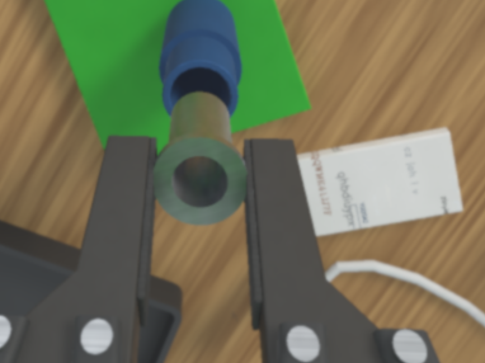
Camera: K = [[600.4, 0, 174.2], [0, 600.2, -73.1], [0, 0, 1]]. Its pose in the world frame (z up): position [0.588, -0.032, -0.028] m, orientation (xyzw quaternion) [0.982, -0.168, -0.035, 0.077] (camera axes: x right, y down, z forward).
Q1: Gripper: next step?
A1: It's lined up and straight, so guide it straight in.
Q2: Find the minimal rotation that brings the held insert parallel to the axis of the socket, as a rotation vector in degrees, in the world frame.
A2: [0, 0, 0]
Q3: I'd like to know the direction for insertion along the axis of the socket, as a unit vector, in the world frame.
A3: [0.00, 0.00, -1.00]
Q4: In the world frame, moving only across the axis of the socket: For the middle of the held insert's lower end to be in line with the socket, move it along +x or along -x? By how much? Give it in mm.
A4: 0.2 mm -x
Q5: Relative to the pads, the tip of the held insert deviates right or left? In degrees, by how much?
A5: 0°
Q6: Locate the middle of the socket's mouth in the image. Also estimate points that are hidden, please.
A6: [200, 96]
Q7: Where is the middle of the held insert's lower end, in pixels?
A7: [200, 119]
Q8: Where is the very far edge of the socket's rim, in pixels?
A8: [200, 124]
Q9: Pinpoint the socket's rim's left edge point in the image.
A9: [170, 95]
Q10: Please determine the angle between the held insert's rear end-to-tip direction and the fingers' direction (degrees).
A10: 24
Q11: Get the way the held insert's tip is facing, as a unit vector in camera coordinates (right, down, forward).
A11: [0.04, -0.16, 0.99]
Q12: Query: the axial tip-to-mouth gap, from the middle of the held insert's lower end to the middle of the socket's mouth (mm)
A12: 13.2
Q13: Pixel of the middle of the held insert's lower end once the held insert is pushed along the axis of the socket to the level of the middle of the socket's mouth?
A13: [200, 94]
